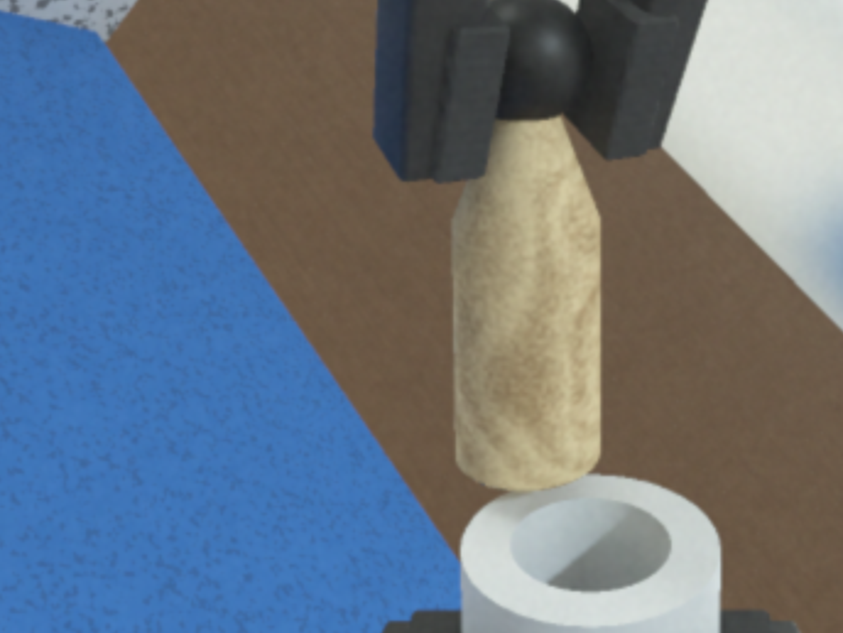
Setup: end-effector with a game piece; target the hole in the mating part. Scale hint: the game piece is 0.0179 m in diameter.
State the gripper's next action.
Move the game piece 7 mm to the right and 13 mm nearer to the camera. Then push it straight in.

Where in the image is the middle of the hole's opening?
(590, 541)

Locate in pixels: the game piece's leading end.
(528, 455)

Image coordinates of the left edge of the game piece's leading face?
(460, 456)

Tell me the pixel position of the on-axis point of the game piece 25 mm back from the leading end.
(526, 260)

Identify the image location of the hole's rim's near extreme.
(593, 592)

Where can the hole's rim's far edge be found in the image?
(588, 498)

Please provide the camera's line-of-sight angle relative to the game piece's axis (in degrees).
62

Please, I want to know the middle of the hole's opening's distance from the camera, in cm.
13.3 cm

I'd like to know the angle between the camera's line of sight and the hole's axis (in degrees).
58

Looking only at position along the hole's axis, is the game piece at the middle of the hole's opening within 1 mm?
No

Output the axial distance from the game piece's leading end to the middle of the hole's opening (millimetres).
4

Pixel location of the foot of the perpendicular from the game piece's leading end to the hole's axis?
(590, 512)

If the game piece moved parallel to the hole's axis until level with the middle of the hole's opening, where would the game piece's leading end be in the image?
(528, 482)
